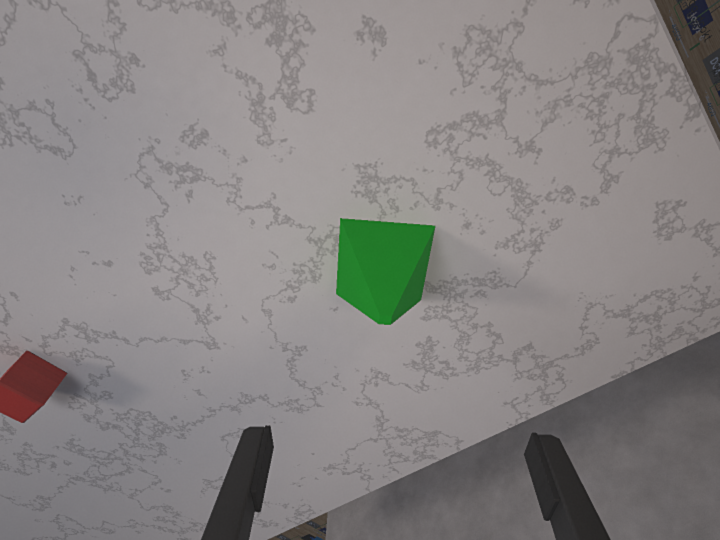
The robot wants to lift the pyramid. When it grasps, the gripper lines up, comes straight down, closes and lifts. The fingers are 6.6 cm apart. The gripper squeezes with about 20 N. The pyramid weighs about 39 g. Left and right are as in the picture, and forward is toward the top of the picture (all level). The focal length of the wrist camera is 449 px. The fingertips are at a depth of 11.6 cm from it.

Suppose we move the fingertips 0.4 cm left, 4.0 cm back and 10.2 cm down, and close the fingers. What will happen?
It's held firmly, and lifts cleanly.

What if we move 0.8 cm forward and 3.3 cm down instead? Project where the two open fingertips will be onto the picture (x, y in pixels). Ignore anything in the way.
(289, 327) and (502, 332)

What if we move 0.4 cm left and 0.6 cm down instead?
(262, 414) and (505, 421)

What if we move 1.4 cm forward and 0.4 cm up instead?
(263, 412) and (544, 420)

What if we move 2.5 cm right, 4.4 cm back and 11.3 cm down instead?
(369, 300) and (496, 303)
